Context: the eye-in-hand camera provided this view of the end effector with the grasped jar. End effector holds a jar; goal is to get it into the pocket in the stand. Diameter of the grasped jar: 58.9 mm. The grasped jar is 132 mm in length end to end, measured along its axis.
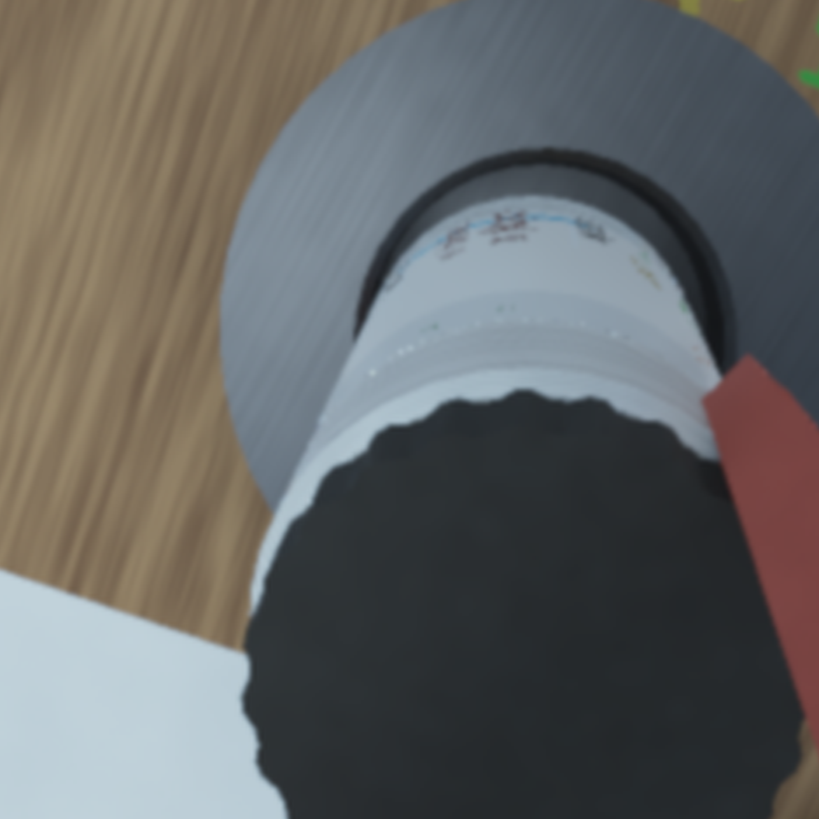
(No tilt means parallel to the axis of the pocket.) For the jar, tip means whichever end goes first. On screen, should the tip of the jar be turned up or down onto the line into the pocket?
down

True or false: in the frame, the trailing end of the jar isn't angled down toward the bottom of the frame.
False

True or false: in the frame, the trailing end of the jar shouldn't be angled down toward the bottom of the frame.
True

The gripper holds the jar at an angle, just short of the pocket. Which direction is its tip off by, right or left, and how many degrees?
Right, 3 degrees

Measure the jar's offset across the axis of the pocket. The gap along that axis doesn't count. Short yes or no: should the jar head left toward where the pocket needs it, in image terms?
No

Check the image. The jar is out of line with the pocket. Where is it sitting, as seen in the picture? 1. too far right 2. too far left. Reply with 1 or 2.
2

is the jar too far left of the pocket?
yes

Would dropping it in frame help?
No

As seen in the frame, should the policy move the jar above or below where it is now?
Above
